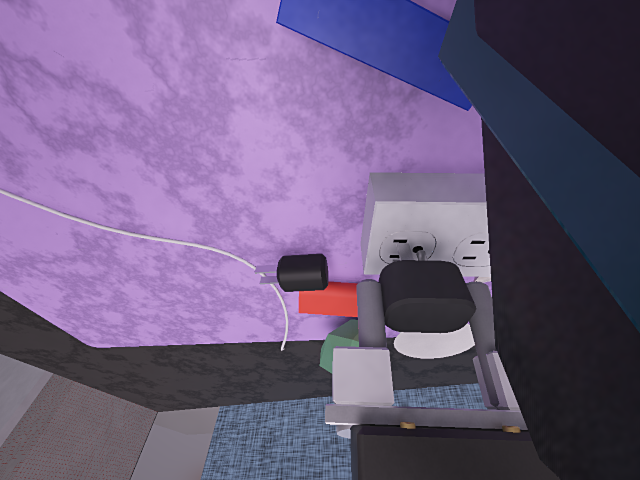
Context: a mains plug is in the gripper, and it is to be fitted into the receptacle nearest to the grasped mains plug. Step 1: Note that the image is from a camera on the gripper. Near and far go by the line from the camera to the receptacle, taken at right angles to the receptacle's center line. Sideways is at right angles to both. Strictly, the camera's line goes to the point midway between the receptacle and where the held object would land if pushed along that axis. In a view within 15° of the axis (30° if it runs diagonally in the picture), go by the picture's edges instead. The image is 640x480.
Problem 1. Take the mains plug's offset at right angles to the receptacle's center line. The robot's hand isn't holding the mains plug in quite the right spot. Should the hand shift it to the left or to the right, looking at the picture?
It should shift it to the left.
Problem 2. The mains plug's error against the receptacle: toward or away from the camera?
Toward
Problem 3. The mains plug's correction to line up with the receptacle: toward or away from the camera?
Away
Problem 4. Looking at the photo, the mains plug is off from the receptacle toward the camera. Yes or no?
Yes
